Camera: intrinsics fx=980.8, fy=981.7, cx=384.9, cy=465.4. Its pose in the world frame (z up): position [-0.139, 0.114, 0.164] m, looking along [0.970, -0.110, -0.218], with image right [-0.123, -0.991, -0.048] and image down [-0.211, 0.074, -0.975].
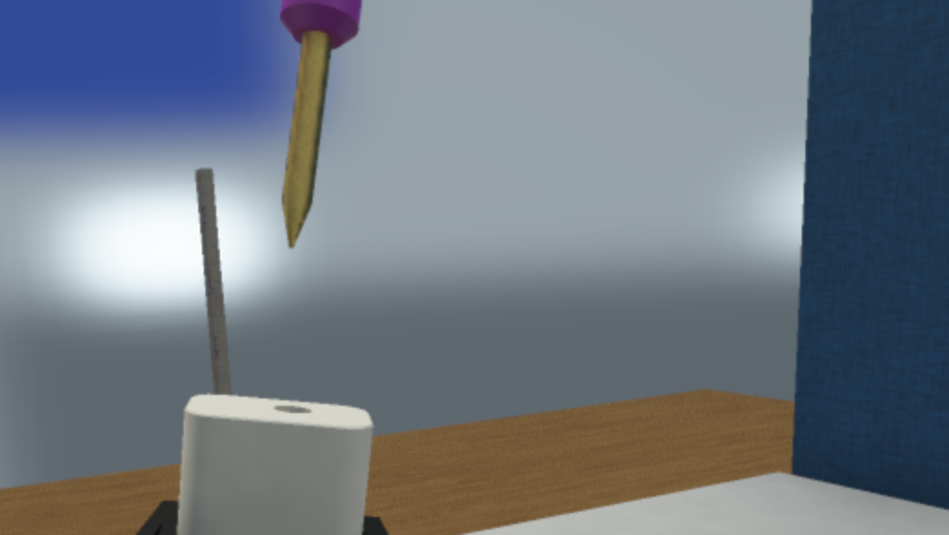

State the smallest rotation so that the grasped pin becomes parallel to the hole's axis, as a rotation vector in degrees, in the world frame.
[-3, -15, -2]

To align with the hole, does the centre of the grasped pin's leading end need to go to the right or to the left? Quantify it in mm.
2 mm right

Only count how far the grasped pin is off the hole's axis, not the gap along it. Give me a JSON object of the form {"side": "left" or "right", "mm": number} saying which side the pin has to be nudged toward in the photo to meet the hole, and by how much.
{"side": "right", "mm": 2}

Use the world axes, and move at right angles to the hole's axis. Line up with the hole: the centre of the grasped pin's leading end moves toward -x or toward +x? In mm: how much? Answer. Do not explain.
1 mm -x

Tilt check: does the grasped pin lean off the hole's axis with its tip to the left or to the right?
left

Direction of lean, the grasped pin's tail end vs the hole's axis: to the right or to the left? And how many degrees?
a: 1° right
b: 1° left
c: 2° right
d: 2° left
c

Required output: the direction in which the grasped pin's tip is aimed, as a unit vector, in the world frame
[-0.24, 0.20, -0.95]

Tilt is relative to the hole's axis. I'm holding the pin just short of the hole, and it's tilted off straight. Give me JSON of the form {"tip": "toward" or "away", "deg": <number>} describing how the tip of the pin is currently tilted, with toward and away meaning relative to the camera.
{"tip": "toward", "deg": 15}

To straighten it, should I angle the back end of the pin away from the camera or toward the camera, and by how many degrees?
Toward the camera, 15 degrees
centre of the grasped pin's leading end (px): [291, 247]
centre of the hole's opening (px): [292, 409]
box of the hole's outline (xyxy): [273, 405, 312, 413]
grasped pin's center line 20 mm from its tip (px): [309, 104]
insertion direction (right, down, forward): [-0.11, 0.97, 0.22]
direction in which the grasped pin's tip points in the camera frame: [-0.12, 0.99, -0.04]
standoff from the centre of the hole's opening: 22 mm
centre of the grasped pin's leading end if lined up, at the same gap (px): [306, 249]
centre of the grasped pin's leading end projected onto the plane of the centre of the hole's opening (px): [277, 406]
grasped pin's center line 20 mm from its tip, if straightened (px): [303, 92]
